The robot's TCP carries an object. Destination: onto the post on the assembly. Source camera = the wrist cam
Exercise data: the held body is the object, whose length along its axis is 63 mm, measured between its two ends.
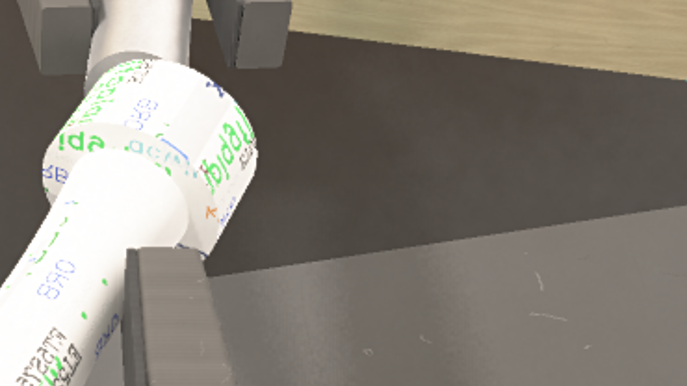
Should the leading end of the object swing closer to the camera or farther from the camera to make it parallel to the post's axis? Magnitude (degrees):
farther, 1 degree
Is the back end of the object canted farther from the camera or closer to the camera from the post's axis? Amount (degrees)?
farther, 1 degree
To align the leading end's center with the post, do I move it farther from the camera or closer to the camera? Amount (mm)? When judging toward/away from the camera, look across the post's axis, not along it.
farther, 3 mm
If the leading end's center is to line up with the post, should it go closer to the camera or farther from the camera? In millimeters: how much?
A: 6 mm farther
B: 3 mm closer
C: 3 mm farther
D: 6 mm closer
C
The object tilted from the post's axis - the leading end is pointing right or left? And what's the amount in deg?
right, 19 degrees
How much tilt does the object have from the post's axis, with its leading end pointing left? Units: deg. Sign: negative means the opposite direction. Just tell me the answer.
-19
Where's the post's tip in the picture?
x=134, y=92
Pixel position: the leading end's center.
x=171, y=135
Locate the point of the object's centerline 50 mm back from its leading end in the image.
x=22, y=364
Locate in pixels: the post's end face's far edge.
x=131, y=132
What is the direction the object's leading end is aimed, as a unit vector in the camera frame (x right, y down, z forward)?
[0.40, -0.63, 0.67]
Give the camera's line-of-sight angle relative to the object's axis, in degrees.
44 degrees
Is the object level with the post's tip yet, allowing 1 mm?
no
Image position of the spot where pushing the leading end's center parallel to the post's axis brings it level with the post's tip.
x=175, y=84
